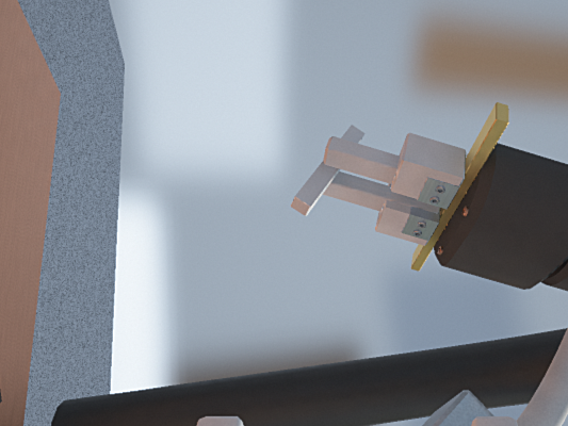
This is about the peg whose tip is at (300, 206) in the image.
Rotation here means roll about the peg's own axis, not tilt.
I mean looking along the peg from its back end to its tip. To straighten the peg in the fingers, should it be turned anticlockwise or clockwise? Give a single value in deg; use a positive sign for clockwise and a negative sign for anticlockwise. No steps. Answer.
10.9
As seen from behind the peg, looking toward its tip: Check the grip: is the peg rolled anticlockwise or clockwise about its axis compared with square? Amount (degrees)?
anticlockwise, 10.9°
